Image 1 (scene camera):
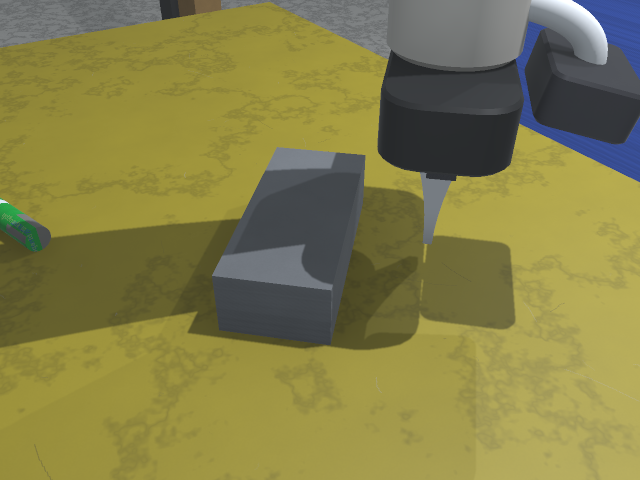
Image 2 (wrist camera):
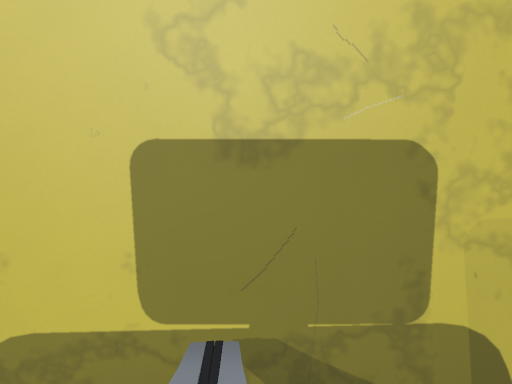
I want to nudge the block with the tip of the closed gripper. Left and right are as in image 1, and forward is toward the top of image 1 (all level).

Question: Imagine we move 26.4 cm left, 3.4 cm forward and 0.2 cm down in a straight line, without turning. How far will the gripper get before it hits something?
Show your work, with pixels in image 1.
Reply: Path of the gripper's tip: (427, 238) to (4, 208)
Height above the table: 1.1 cm to 1.0 cm
After 4.0 cm, a finger hits the block at (353, 199).
Answer: About 4.0 cm
